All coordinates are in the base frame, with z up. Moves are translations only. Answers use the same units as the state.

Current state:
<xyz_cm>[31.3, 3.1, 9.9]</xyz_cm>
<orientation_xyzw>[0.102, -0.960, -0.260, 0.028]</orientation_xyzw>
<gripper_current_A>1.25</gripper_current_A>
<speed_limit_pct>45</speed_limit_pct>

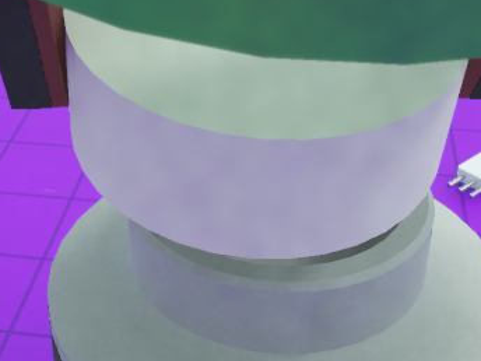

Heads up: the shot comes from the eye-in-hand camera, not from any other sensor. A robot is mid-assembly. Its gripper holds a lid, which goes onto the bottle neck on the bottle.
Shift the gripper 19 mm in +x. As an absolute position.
[33.2, 3.1, 9.9]
